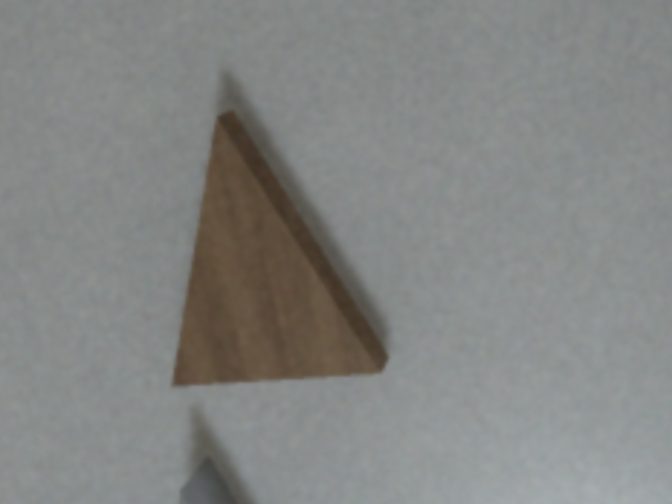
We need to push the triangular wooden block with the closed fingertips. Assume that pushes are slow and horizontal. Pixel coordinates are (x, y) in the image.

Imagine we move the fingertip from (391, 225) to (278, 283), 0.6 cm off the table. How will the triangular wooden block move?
It slides along with almost no turn.
